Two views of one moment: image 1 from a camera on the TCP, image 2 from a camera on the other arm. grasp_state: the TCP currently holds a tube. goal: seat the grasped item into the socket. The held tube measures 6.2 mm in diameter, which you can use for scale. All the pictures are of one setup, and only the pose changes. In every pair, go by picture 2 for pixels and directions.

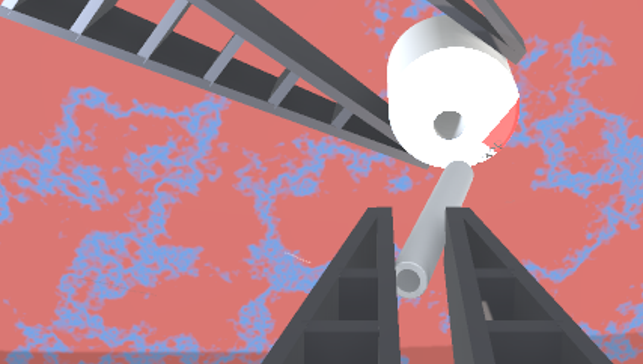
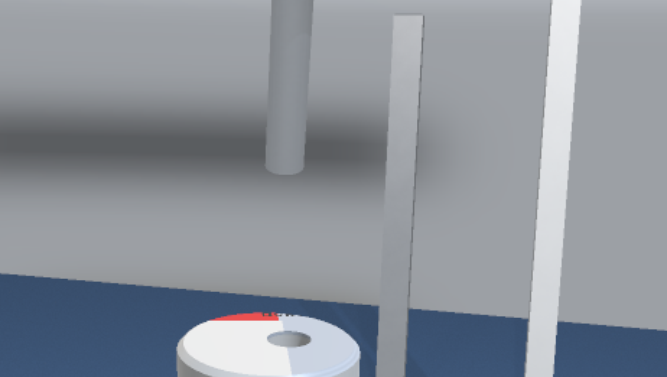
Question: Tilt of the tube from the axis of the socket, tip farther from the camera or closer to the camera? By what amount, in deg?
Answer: farther, 15°

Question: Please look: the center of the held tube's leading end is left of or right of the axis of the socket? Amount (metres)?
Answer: left, 0.001 m
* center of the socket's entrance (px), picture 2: (289, 339)
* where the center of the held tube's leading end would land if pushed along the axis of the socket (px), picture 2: (281, 342)

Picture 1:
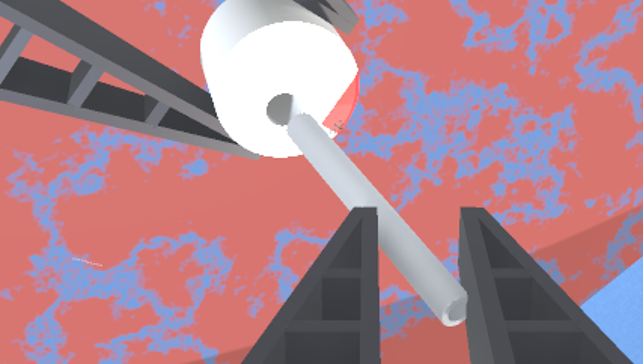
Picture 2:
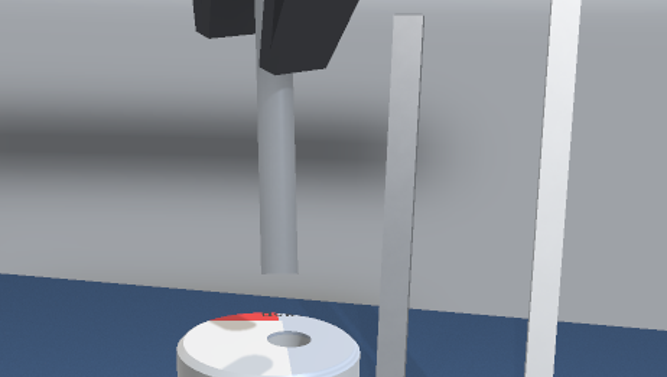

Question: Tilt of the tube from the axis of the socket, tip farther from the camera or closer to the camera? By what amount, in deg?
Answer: closer, 17°

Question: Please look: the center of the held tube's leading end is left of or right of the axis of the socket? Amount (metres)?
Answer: left, 0.002 m
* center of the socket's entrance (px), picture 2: (289, 339)
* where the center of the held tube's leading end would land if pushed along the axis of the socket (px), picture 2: (278, 338)

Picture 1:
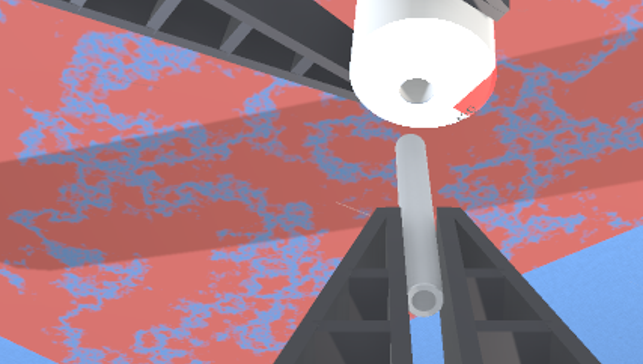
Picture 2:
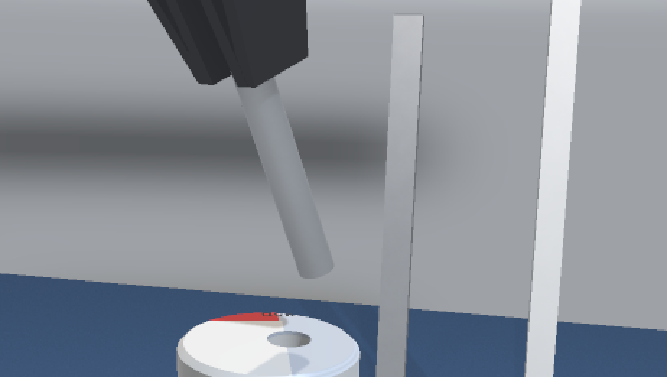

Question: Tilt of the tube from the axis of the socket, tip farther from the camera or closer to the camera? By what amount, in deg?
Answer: farther, 12°

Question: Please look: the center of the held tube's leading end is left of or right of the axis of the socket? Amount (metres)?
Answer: right, 0.004 m
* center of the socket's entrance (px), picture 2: (289, 339)
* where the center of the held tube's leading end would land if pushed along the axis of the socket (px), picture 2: (315, 334)

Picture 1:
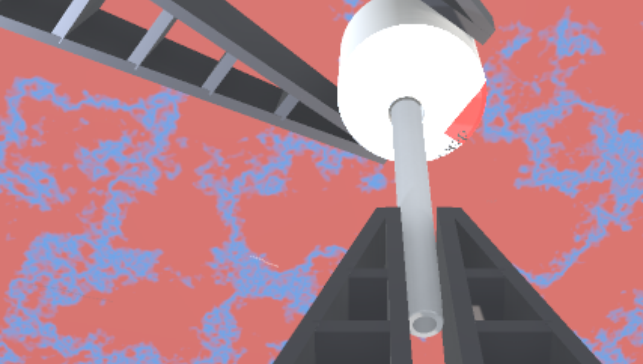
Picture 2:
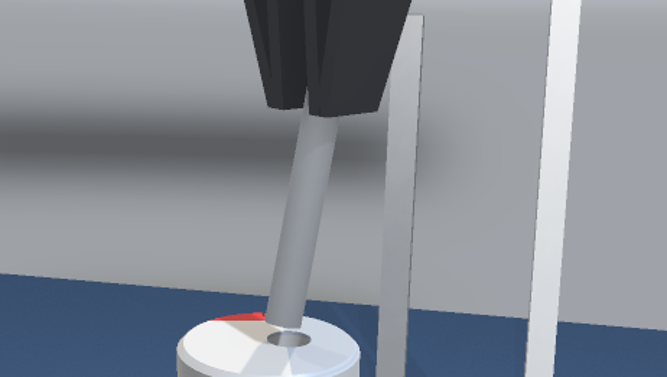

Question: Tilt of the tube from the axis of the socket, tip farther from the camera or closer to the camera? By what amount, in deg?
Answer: closer, 10°

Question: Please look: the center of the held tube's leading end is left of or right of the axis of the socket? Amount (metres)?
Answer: left, 0.001 m
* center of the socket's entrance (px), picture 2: (289, 339)
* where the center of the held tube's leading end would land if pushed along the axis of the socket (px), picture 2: (282, 341)

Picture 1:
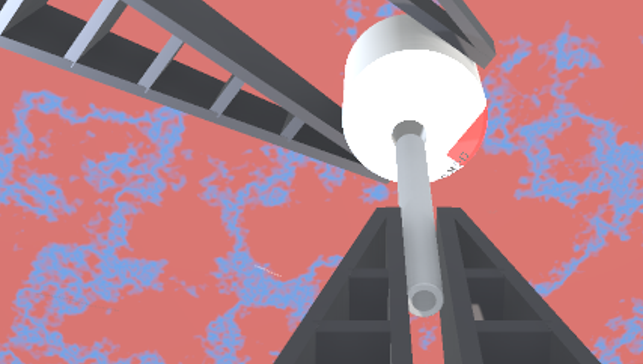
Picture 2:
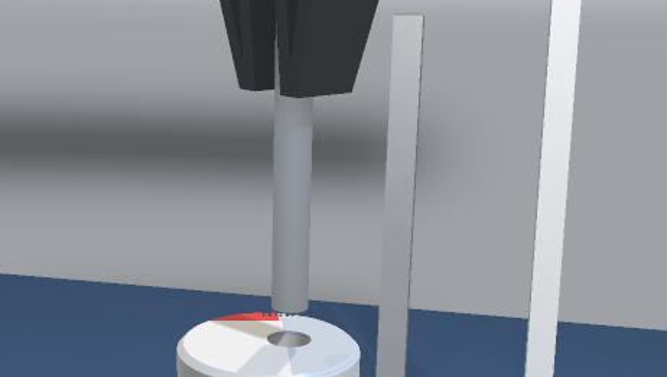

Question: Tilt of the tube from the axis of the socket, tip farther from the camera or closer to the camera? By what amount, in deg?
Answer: 0°

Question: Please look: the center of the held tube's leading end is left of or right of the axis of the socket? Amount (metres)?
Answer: 0.000 m
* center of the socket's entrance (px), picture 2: (289, 339)
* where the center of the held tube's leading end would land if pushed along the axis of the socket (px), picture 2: (289, 339)

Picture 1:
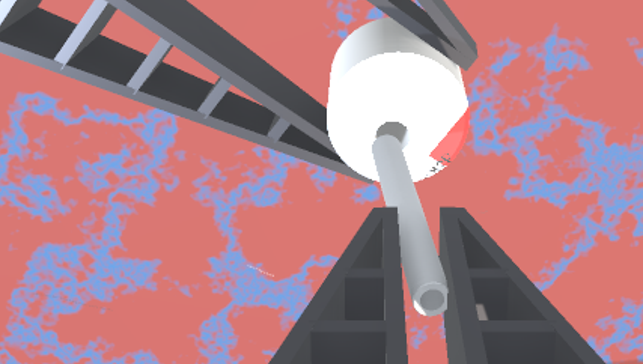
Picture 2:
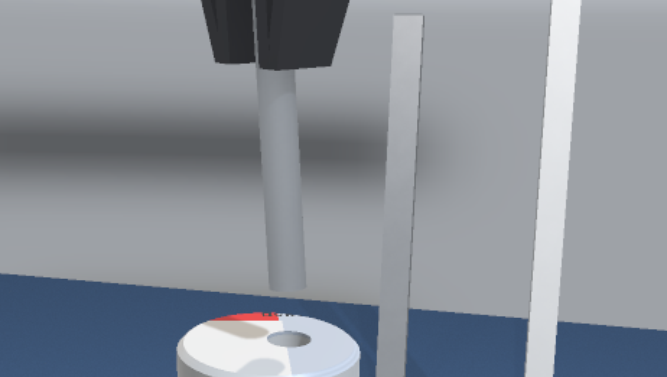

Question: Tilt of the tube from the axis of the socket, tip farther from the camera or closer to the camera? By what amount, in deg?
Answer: closer, 5°

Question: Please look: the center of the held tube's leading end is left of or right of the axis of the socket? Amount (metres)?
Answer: 0.000 m
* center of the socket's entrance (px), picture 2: (289, 339)
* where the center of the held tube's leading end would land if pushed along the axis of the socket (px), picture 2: (286, 344)
